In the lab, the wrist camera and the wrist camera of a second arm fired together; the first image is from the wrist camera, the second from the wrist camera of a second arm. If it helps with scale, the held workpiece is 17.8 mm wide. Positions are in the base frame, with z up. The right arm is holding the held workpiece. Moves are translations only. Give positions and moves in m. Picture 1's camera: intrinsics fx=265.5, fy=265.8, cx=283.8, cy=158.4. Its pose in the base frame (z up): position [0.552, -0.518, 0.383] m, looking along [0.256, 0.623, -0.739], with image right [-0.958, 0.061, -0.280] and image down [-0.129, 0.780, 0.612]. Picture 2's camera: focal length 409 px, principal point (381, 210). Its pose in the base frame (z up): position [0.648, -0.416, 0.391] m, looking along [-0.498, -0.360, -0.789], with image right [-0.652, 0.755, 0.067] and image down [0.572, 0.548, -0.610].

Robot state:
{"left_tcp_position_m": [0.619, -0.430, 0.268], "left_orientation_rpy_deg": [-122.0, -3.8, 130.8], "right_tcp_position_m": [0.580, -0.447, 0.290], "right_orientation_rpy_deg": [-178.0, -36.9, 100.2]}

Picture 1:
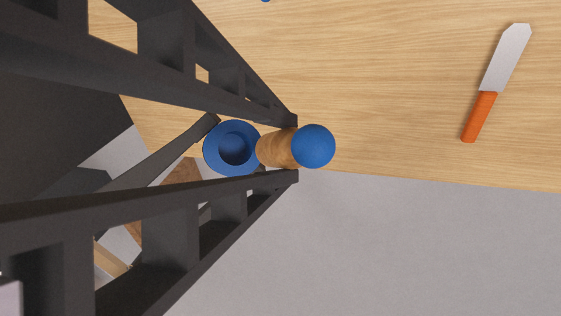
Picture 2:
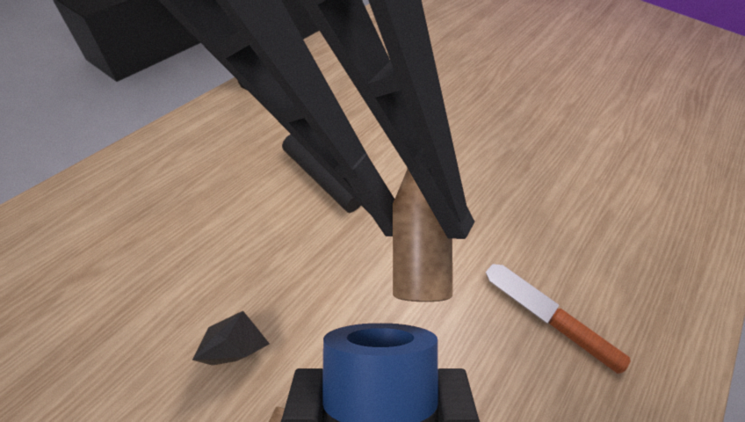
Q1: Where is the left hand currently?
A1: [0.619, -0.430, 0.268]
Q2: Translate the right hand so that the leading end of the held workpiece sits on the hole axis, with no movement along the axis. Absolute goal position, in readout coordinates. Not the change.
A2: [0.594, -0.452, 0.298]
